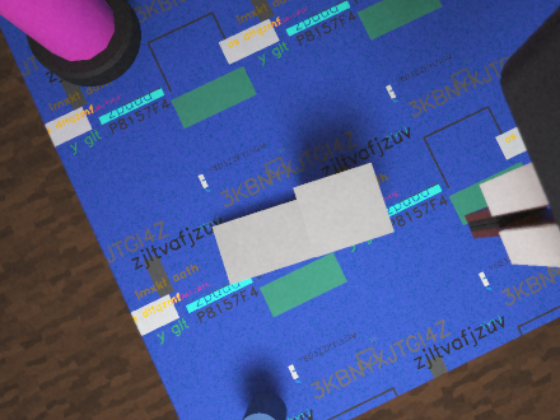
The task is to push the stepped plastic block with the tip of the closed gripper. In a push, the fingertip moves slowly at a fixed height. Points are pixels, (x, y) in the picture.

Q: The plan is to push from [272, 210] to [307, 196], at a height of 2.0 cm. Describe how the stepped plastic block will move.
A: It slides, and turns clockwise by about 10° (seen from above).
